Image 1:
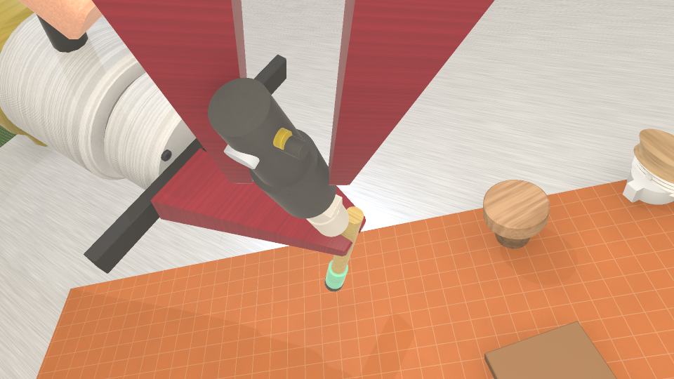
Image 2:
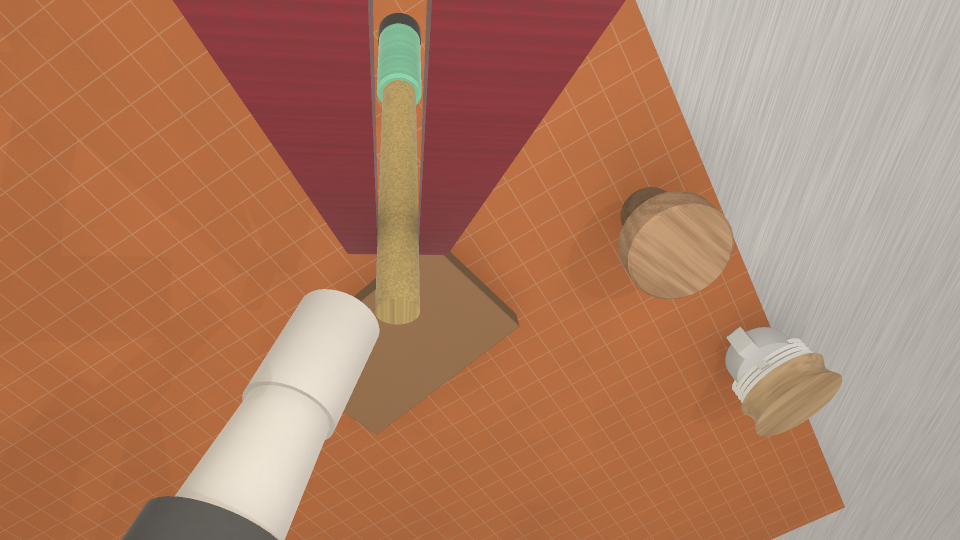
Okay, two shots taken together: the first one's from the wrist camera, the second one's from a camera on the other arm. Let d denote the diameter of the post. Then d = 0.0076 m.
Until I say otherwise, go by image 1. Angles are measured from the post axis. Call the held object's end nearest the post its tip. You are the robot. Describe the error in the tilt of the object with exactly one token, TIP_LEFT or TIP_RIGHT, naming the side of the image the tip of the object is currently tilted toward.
TIP_RIGHT
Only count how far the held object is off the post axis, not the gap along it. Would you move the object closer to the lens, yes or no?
No
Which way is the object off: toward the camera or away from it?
Toward the camera, 7.0 mm.
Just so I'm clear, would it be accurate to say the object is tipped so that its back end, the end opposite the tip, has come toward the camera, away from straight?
Yes
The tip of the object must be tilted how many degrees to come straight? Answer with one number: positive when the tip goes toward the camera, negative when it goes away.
+15°
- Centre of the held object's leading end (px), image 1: [332, 219]
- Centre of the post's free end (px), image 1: [354, 215]
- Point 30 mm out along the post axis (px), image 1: [366, 175]
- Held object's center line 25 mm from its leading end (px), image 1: [316, 200]
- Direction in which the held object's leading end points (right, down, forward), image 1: [0.20, 0.32, 0.93]
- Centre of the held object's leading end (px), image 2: [340, 319]
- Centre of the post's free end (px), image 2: [397, 312]
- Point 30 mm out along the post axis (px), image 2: [396, 489]
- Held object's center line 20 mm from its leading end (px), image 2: [282, 424]
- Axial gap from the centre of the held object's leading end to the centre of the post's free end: 5.0 mm
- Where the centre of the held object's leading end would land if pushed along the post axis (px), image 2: [342, 293]
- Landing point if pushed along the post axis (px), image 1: [330, 225]
